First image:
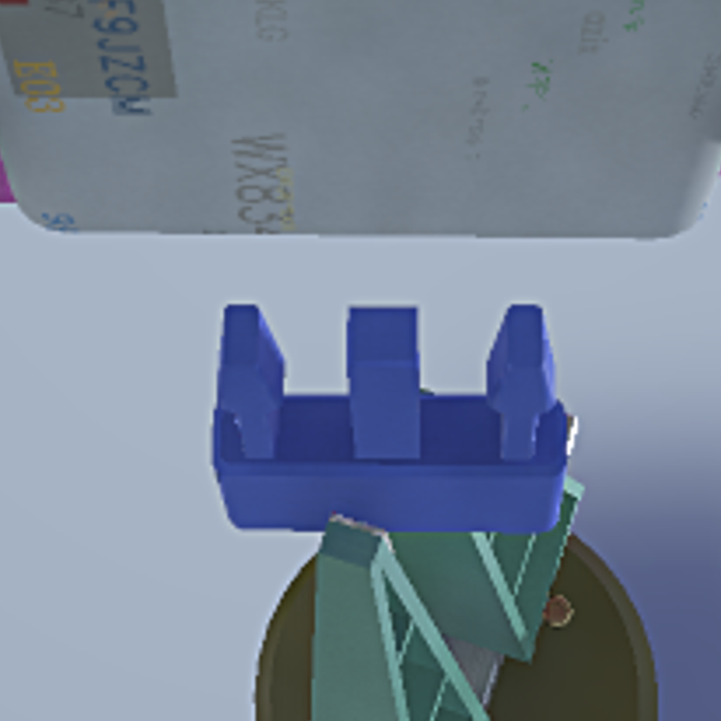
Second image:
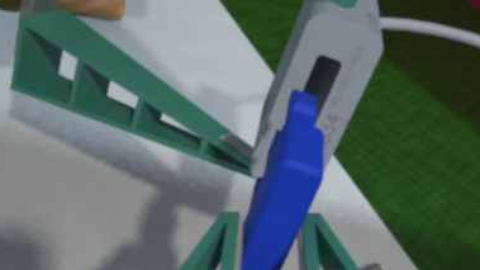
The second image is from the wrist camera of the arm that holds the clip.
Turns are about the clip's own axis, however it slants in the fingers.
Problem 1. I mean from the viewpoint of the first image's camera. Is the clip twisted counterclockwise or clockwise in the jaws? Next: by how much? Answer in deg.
counterclockwise, 19 degrees
